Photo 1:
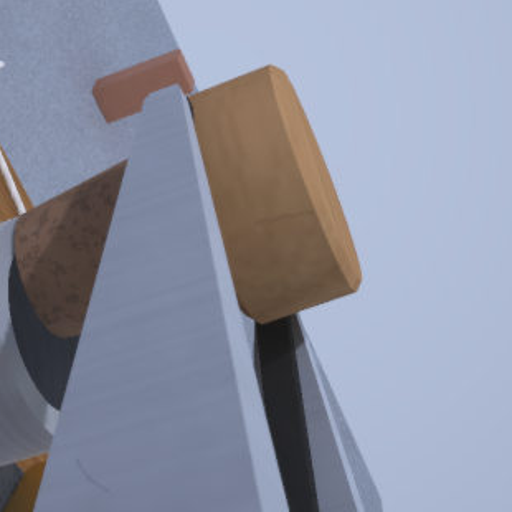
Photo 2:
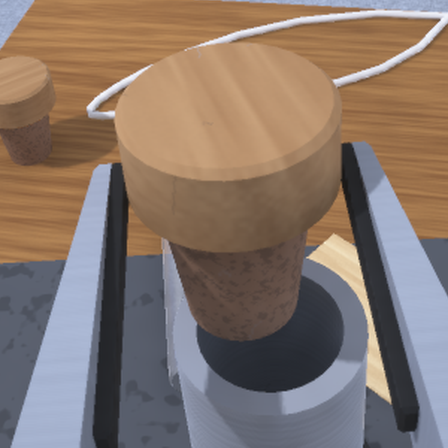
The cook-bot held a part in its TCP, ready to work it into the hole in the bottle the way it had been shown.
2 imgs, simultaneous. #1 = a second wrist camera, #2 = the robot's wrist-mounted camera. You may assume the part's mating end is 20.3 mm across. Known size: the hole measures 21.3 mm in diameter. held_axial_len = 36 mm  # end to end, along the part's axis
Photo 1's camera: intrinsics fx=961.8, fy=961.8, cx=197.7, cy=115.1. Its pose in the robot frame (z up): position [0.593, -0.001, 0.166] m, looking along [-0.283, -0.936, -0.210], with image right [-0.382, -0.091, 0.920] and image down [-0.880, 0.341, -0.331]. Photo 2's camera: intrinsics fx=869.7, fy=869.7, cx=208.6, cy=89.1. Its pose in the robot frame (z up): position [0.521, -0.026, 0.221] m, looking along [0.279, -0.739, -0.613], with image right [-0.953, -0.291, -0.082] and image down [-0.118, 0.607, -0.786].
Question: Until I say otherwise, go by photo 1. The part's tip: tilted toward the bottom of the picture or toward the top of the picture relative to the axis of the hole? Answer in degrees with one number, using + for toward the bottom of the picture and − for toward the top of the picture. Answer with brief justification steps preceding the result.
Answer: Tip at (46, 274)
30 mm back along its center line: (272, 191)
If it were straight, that would be at (273, 198)
The difference has a component of 7.1 px toward the top of the picture
At about 8.5 px/mm, that's 7.1 / 8.5 = 0.8 mm
Its back end leans asin(0.8 / 30) = 2° that way, so its tip points toward the bottom of the picture
So: +2
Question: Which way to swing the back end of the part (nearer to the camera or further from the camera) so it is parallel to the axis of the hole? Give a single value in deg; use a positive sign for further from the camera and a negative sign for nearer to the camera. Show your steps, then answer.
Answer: Tip at (46, 274)
30 mm back along its center line: (272, 191)
If it were straight, that would be at (273, 198)
The difference has a component of 1.7 px further from the camera
At about 1.43 px/mm, that's 1.7 / 1.43 = 1.2 mm
Its back end leans asin(1.2 / 30) = 2° that way, so its tip points nearer to the camera
So: -2
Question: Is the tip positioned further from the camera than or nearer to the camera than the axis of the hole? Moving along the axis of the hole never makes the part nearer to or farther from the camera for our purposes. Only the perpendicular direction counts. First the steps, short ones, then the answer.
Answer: Photo 1: tip at (46, 274), hole at (52, 326)
Photo 2: tip at (242, 296), hole at (269, 326)
Let g be the gap along the axis, d the offset away from photo 1's camera, and s the offset downward in photo 1
s ≈ -6.2 mm
In photo 1 it looks 1.0 mm out along the axis: 0.91 g + 0.41 d + 0.01 s = 1.0
In photo 2 it looks -3.7 mm across the axis (right is positive): 0.66 d + 0.75 s = -3.7
Solving: g = 0.5 mm, d = 1.4 mm
So: Further
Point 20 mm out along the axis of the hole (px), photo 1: (204, 277)
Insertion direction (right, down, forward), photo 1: [-0.92, 0.33, 0.21]
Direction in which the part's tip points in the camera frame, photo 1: [-0.92, 0.35, 0.17]
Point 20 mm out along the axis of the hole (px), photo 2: (263, 231)
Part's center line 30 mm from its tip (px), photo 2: (229, 138)
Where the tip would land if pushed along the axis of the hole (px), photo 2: (242, 298)
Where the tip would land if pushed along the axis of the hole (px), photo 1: (43, 275)
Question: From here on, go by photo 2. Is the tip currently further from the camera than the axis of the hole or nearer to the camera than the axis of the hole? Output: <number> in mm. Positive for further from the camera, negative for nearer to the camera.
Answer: +5.3
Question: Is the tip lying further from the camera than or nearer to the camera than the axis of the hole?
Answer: Further
